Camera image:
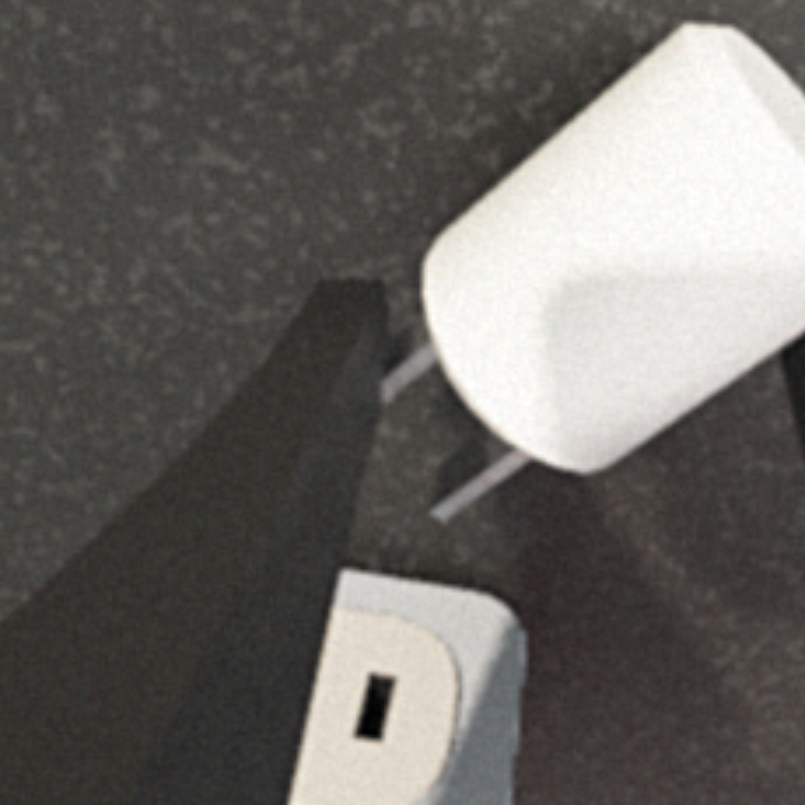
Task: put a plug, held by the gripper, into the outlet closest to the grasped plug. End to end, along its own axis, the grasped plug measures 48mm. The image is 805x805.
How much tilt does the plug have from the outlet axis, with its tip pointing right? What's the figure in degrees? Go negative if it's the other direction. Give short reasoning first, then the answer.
Tip at (386, 455)
30 mm back along its center line: (631, 265)
If it were straight, that would be at (430, 160)
The difference has a component of 214.0 px right
At about 12.63 px/mm, that's 214.0 / 12.63 = 16.9 mm
Its tail end leans asin(16.9 / 30) = 34° that way, so its tip points left
Answer: -34
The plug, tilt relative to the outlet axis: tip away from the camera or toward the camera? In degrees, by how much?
away, 7 degrees
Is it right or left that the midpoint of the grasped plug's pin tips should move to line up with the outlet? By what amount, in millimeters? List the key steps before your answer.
Tip at (386, 455), outlet at (315, 696)
Gap along the axis ≈ 34.5 mm
Pushed straight in, it lands at (350, 703)
Its miss has a component of 35.4 px right
Scale that way ≈ 9.66 px/mm
Offset = 35.4 / 9.66 = 3.7 mm
Answer: left, 3.7 mm
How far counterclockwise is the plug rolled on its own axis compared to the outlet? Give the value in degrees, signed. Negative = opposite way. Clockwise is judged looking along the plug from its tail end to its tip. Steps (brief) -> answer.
Across its tip, its midline runs from (325, 410) to (444, 497)
Matched to the outlet, that would run from (326, 409) to (444, 499)
So it's rolled about 2° counterclockwise
Answer: 2
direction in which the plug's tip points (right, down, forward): [-0.72, 0.59, 0.35]
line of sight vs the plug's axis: 53 degrees
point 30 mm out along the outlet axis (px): (341, 484)
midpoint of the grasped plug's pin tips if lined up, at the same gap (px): (346, 447)
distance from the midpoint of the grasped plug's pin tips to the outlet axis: 3.7 mm
